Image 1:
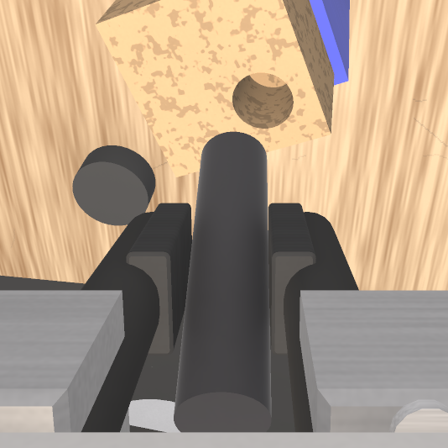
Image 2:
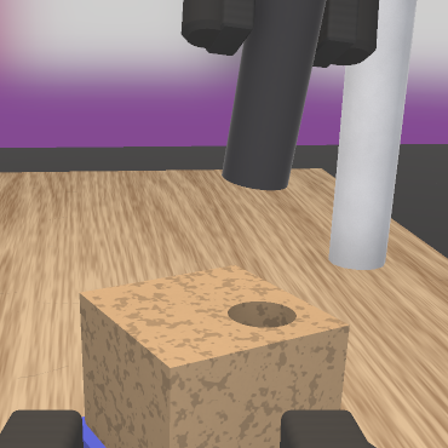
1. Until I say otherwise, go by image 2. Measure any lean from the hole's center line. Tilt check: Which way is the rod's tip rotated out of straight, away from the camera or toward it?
The tip is rotated 3° away from the camera.
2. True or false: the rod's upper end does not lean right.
false
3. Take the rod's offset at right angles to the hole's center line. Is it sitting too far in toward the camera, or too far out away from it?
Too far out away from it
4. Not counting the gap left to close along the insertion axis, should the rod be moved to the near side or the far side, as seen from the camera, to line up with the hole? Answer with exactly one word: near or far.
near
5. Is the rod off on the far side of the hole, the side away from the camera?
Yes
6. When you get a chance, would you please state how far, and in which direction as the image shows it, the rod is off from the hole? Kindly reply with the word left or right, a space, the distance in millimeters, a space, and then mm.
left 3 mm
